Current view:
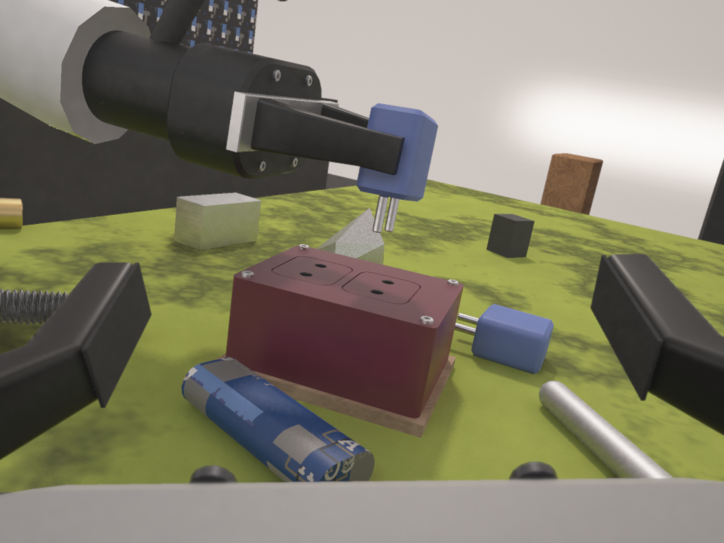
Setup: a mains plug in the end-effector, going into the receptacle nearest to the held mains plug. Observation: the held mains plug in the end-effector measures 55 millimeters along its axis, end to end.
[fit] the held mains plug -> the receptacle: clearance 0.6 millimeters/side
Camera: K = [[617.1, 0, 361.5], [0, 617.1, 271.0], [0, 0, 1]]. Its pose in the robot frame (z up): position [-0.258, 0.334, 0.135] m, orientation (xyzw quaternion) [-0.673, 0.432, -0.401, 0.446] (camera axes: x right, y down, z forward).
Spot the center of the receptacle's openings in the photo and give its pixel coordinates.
(382, 286)
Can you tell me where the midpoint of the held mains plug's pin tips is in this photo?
(382, 231)
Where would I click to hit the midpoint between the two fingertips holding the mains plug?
(412, 154)
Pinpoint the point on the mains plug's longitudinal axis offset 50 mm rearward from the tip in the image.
(404, 123)
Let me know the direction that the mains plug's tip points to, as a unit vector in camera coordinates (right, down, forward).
[-0.19, 0.97, 0.15]
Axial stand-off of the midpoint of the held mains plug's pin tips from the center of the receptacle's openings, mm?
26.2 mm
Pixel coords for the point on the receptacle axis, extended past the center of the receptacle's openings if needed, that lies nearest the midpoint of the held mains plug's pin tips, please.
(391, 233)
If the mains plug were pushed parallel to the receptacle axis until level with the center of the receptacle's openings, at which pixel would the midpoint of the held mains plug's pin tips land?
(373, 284)
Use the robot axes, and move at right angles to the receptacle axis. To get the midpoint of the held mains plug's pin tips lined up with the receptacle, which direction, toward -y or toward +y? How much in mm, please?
-y, 4.4 mm
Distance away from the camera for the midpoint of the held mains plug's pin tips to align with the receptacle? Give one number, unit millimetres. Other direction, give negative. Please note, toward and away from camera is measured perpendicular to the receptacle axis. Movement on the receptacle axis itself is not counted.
-0.8
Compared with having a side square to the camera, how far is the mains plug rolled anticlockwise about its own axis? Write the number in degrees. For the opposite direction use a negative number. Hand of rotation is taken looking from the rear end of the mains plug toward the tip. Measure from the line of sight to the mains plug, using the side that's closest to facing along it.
-16
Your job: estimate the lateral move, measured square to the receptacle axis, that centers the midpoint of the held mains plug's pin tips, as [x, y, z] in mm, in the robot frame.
[0.2, -4.4, 0.0]
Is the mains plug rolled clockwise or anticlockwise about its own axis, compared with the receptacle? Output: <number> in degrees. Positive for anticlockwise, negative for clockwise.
-2
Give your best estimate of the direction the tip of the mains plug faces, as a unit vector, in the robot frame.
[-0.14, 0.00, -0.99]
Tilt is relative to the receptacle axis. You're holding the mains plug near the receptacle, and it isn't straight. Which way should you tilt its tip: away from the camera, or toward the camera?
away
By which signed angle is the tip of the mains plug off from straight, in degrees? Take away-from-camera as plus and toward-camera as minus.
-8°
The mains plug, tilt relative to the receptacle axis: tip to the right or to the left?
left
